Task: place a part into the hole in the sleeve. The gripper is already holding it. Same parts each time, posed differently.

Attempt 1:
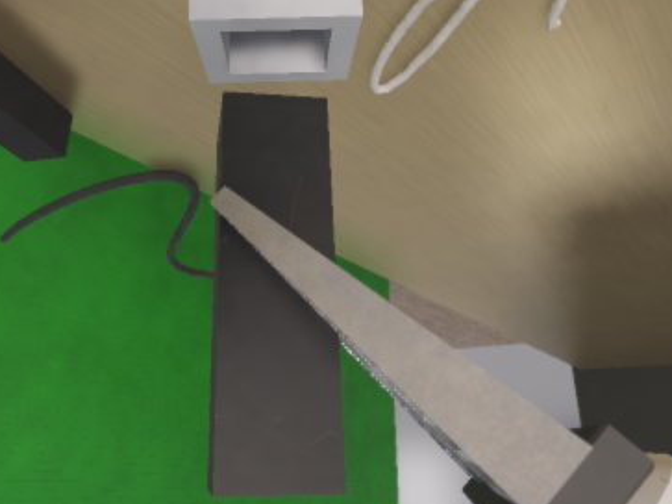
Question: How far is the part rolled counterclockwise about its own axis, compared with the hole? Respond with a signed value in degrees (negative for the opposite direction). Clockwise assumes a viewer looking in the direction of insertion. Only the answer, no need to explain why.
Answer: -9

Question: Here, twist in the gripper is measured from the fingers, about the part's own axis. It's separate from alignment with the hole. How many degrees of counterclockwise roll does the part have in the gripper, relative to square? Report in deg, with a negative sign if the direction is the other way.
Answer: -20

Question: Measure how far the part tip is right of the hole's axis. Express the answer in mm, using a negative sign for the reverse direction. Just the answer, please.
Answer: -2.0

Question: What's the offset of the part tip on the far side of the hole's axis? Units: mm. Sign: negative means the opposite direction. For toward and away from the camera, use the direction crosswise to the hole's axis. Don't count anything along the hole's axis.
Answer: 8.5
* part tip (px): (268, 119)
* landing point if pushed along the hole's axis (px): (268, 68)

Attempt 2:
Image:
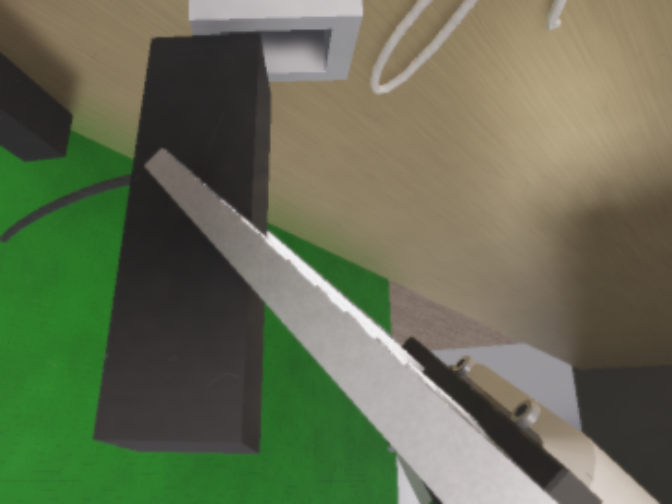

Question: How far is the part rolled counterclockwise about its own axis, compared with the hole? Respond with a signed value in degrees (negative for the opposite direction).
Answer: 5

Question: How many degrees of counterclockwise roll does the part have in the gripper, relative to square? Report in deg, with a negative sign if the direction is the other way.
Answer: 6

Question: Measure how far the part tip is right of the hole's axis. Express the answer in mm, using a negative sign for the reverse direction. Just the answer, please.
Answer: -13.2

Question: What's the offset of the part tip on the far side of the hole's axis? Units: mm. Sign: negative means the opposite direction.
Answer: 0.8
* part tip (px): (215, 69)
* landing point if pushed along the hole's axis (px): (215, 55)

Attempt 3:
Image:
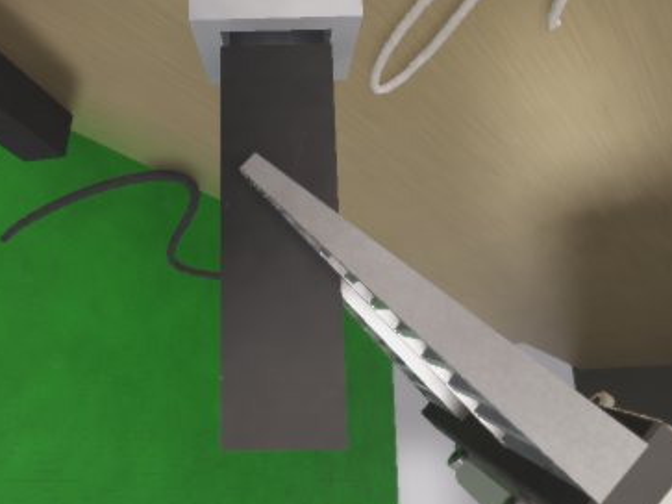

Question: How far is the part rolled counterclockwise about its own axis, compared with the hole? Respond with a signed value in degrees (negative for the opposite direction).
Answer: 0

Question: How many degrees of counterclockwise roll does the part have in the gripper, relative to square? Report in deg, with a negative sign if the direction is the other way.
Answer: 0

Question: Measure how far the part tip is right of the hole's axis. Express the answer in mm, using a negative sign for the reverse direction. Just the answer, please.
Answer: 0.0

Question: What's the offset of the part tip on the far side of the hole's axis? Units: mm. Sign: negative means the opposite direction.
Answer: 0.0
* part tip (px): (277, 66)
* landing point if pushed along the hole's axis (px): (276, 53)
